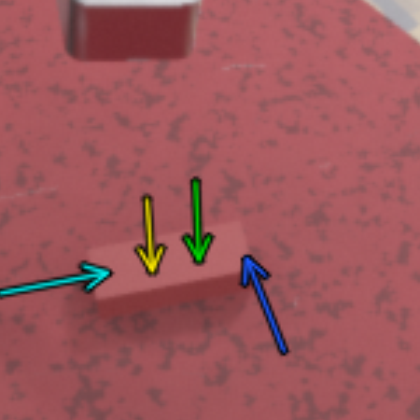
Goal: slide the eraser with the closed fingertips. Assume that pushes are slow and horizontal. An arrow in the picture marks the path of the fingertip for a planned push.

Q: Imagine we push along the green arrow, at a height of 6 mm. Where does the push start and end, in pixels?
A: From [195, 181] to [198, 259]

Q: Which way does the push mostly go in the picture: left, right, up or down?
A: down

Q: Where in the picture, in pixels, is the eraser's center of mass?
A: [171, 269]

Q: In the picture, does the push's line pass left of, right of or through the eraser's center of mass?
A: Right of it

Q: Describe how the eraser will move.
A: It slides, and turns clockwise by about 25° (seen from above).
